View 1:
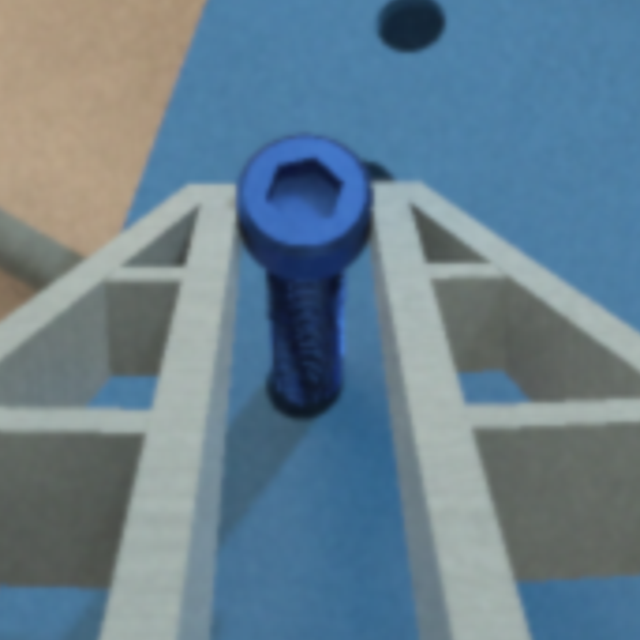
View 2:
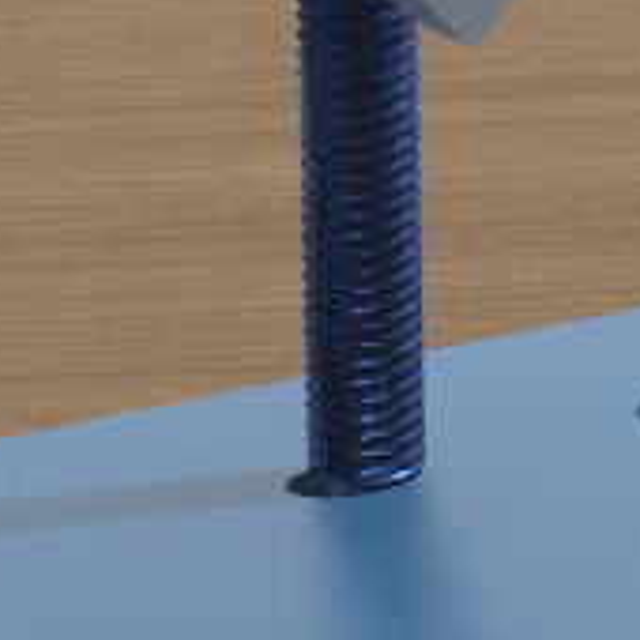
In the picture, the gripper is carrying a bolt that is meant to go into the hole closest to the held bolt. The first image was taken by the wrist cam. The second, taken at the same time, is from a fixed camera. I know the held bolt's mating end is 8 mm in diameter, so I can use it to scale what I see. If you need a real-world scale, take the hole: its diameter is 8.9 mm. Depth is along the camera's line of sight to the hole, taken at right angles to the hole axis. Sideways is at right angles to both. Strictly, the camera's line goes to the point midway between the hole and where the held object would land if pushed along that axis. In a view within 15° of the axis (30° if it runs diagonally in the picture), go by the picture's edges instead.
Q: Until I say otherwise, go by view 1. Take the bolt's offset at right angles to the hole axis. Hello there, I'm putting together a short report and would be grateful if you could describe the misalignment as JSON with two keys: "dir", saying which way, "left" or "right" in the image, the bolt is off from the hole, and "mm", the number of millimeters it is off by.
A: {"dir": "right", "mm": 0.8}
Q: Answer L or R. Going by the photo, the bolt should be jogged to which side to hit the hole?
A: L
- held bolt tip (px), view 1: [307, 374]
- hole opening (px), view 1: [304, 382]
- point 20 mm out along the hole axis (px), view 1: [268, 313]
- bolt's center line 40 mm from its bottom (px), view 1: [304, 214]
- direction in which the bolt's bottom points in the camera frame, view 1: [-0.07, 0.60, 0.80]
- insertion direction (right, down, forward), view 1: [0.11, 0.59, 0.80]
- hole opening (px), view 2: [353, 477]
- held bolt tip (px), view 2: [366, 464]
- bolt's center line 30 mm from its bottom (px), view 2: [358, 39]
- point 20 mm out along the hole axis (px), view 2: [318, 185]
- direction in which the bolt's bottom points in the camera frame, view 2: [-0.04, 0.94, 0.34]
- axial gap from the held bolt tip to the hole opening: 0.8 mm
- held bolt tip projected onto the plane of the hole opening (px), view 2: [367, 476]
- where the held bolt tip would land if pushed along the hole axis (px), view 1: [308, 376]
